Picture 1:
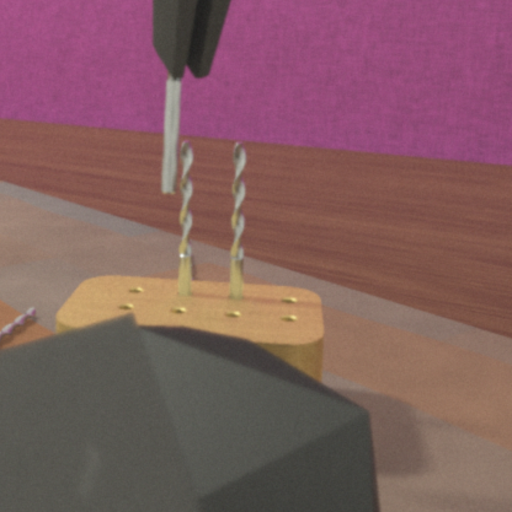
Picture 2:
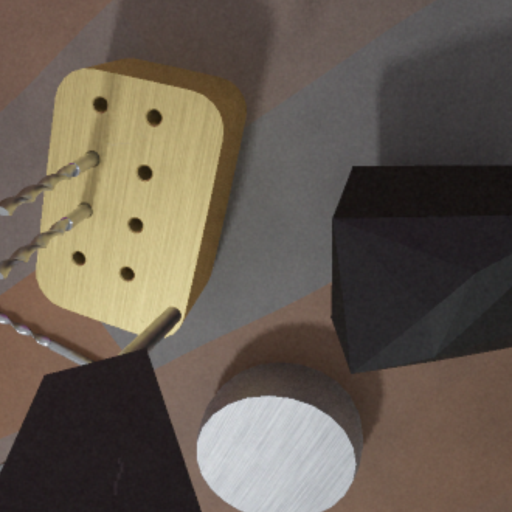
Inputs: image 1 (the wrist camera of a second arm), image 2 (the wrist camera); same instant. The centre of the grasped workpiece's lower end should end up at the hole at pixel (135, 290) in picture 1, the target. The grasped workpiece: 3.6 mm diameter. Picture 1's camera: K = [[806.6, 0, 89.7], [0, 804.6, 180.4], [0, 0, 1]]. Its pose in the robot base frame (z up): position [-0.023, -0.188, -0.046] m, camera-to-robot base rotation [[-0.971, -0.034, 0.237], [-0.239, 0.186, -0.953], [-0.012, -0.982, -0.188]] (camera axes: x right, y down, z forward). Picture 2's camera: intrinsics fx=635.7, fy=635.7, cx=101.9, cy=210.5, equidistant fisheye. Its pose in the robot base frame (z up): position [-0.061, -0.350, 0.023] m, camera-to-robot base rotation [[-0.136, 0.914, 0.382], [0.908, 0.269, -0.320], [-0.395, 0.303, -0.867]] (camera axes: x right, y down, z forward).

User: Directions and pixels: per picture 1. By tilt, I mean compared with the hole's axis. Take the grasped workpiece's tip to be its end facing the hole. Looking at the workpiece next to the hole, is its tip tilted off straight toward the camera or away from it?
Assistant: Its tip is tilted off toward the camera.
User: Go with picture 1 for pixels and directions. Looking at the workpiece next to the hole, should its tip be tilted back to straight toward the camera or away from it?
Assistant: Its tip should be tilted back away from the camera.
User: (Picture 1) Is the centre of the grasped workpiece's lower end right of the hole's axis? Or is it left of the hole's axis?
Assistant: right
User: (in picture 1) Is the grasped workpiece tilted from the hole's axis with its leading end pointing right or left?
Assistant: left
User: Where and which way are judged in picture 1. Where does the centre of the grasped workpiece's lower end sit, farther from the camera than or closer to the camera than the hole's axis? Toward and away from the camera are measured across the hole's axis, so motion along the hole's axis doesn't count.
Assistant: closer
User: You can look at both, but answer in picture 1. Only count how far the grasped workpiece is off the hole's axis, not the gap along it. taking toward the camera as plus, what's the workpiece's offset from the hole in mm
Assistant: +38.6 mm
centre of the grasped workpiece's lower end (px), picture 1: (168, 193)
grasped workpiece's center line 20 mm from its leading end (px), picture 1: (173, 107)
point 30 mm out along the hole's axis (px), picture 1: (135, 188)
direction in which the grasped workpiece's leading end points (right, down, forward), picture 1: [-0.04, 0.99, 0.10]
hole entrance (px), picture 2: (78, 258)
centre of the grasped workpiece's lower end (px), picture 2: (173, 314)
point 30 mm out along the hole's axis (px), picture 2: (24, 304)
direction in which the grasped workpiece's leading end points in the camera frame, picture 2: [0.48, -0.25, 0.84]
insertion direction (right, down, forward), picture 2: [0.40, -0.30, 0.87]
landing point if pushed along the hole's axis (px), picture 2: (217, 248)
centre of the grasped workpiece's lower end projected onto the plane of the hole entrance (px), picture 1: (167, 341)
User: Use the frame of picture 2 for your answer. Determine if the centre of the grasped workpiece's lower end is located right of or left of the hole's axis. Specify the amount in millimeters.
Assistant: right, 38.4 mm
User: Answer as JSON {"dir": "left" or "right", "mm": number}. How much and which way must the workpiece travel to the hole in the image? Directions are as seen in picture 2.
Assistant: {"dir": "left", "mm": 38.4}
